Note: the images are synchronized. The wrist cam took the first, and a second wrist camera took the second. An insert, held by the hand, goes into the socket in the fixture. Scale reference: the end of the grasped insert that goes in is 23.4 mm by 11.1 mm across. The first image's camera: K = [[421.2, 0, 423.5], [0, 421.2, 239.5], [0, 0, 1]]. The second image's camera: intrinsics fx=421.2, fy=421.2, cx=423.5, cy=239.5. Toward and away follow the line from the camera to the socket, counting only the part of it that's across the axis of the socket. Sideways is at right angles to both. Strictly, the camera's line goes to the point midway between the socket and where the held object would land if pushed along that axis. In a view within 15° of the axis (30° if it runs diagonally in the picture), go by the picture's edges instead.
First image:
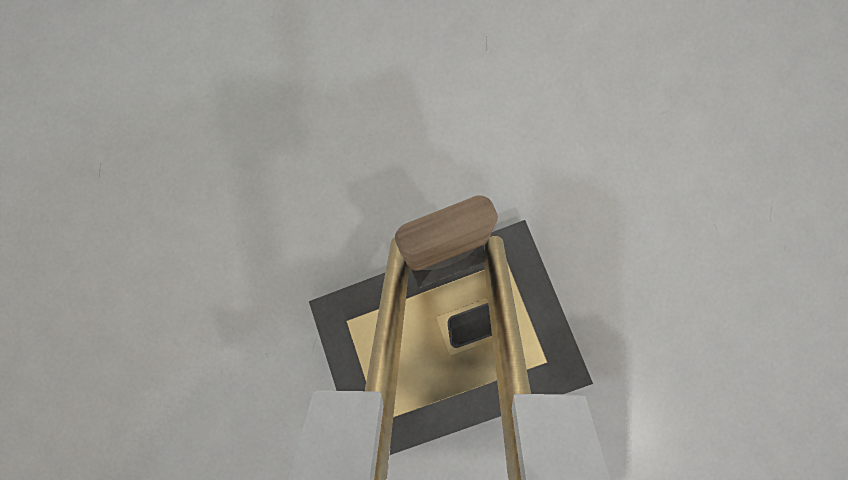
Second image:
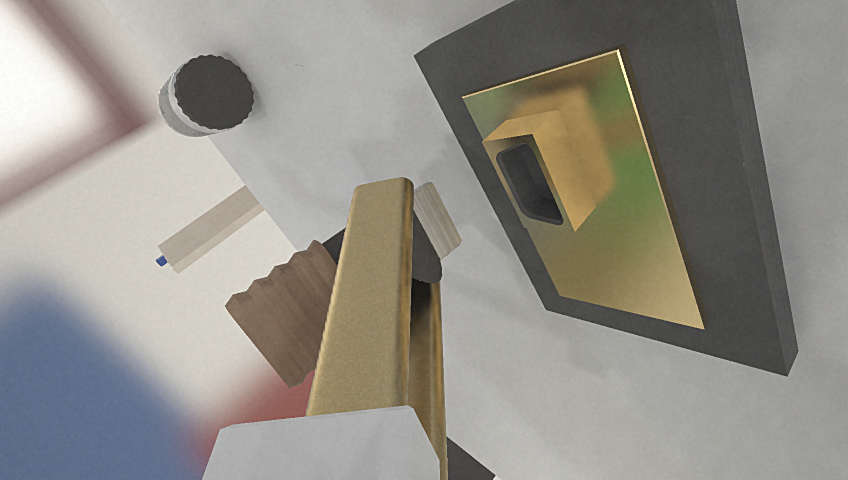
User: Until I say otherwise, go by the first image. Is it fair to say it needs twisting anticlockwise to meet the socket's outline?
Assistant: No

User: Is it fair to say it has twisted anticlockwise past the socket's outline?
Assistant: Yes

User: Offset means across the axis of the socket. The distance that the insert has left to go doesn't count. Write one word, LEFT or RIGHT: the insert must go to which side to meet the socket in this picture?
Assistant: RIGHT

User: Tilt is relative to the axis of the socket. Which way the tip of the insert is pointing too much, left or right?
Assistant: It points too much to the left.

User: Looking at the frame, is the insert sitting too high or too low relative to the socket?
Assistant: Too high

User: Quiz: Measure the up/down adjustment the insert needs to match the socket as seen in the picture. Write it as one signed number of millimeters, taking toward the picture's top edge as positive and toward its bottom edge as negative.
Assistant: -28 mm

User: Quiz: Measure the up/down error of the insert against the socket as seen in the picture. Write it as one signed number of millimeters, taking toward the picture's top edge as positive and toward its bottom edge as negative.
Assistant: +28 mm

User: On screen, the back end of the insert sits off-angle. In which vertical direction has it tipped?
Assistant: Up

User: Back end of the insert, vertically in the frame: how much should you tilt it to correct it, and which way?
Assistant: 4°, down
